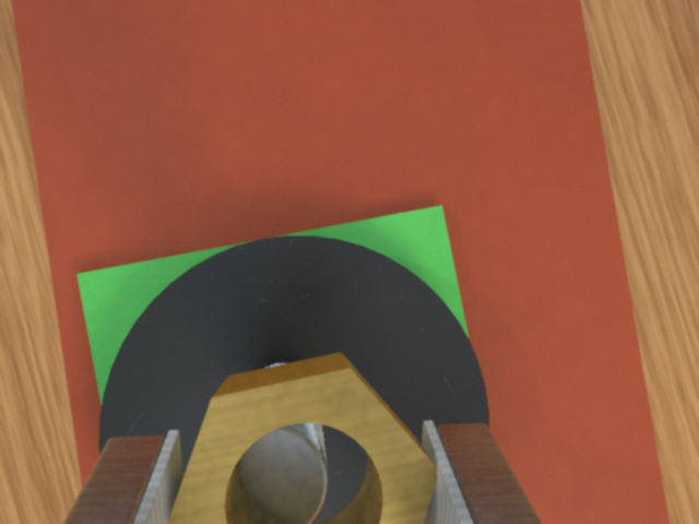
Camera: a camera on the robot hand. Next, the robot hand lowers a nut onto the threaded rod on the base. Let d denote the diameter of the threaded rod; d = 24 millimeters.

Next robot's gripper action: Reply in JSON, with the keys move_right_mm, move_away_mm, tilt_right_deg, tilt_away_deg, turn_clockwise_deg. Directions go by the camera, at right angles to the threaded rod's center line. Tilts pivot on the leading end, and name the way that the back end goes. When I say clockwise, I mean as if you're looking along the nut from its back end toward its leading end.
{"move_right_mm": -6.6, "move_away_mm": 5.5, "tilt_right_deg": 0, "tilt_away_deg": 0, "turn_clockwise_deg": 0}
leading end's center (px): [304, 460]
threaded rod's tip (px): [268, 484]
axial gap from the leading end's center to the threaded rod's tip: 1.3 mm
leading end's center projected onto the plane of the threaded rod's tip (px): [304, 458]
